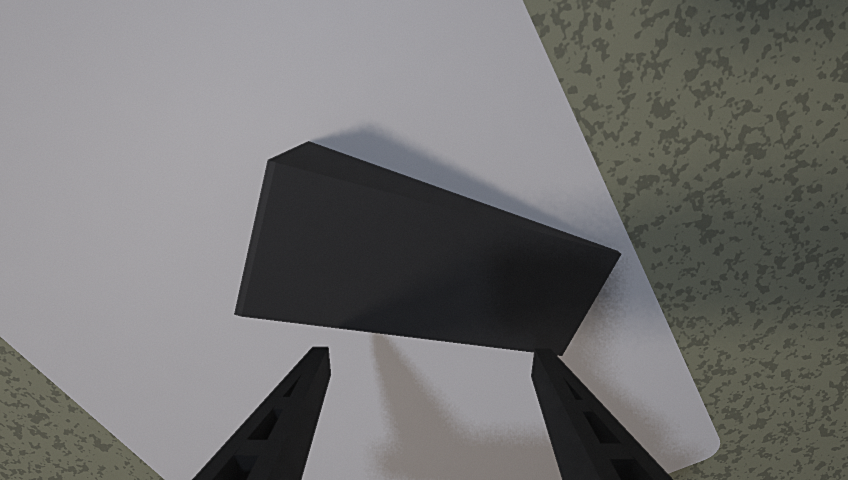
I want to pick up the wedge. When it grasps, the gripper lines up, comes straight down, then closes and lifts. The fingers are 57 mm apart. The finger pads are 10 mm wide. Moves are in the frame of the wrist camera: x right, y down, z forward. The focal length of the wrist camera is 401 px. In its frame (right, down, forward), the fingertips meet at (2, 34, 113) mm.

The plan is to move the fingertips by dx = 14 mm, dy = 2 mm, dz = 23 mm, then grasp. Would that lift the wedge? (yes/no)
no

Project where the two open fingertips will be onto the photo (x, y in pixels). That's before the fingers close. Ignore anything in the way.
(386, 346) and (555, 348)
